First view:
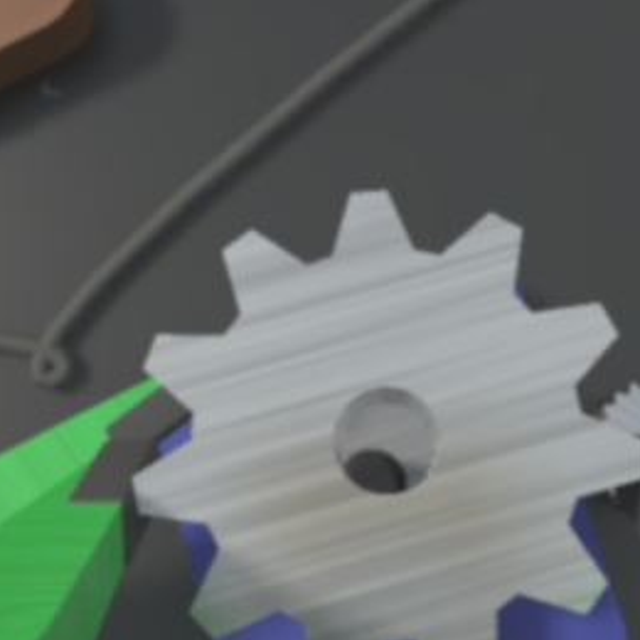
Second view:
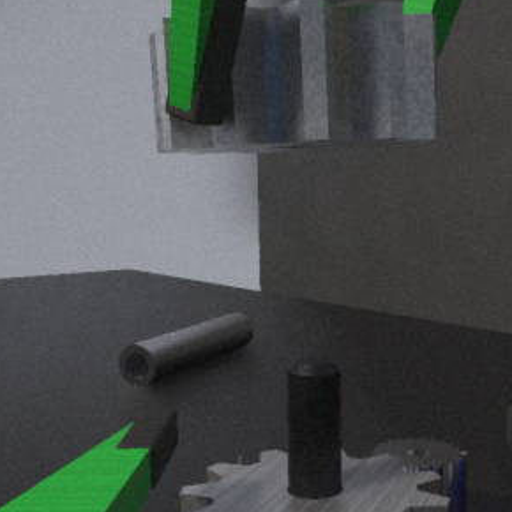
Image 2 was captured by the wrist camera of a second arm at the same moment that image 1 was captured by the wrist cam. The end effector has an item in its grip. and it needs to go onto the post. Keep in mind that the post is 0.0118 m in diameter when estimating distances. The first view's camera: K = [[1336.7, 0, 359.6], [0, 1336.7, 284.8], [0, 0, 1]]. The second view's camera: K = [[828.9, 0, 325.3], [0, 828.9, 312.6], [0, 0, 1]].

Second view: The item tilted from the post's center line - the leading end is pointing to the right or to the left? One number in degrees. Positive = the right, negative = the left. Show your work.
Leading end at (298, 147)
20 mm back along its center line: (293, 48)
If it were straight, that would be at (297, 48)
The difference has a component of 3.5 px to the left
At about 4.86 px/mm, that's 3.5 / 4.86 = 0.7 mm
Its tail end leans asin(0.7 / 20) = 2° that way, so its leading end points to the right
Answer: +2
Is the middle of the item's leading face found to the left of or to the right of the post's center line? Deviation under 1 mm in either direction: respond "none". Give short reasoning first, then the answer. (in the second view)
Leading end at (298, 147), post at (313, 360)
Gap along the axis ≈ 45.0 mm
Pushed straight on, it lands at (301, 357)
Its miss has a component of 12.5 px to the left
Scale that way ≈ 4.64 px/mm
Offset = 12.5 / 4.64 = 2.7 mm
Answer: Left
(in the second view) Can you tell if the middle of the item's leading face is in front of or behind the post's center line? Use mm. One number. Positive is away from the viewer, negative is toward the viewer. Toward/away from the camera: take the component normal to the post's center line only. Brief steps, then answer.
Leading end at (298, 147), post at (313, 360)
Gap along the axis ≈ 45.0 mm
Pushed straight on, it lands at (301, 357)
Its miss has a component of 3.6 px away from the viewer
Scale that way ≈ 0.96 px/mm
Offset = 3.6 / 0.96 = 3.8 mm
Answer: +3.8
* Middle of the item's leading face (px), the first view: (387, 450)
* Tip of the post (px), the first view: (372, 484)
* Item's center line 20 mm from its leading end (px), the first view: (386, 442)
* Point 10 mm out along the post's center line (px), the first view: (373, 484)
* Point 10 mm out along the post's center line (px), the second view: (313, 314)
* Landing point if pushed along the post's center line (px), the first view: (380, 457)
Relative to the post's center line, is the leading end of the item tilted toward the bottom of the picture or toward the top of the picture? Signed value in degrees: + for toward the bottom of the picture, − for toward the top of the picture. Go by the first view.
+1
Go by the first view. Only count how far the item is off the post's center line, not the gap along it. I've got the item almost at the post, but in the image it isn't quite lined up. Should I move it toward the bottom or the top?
bottom
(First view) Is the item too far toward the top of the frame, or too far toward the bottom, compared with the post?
Too far toward the top
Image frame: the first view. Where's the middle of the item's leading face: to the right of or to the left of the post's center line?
Right
